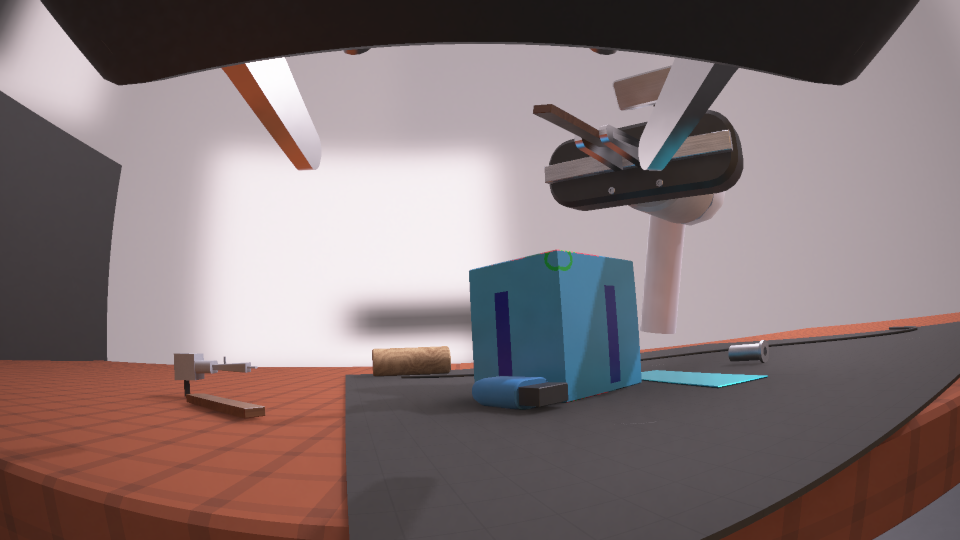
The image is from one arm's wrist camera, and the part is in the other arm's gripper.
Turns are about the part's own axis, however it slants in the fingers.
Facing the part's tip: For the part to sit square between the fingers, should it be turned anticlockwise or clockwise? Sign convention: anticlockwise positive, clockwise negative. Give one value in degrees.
12.3
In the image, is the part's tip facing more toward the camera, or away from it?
toward
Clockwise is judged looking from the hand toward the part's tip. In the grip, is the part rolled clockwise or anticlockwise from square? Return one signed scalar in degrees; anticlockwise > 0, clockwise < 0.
12.3
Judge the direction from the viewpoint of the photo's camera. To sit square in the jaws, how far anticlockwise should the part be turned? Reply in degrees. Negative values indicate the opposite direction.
12.3
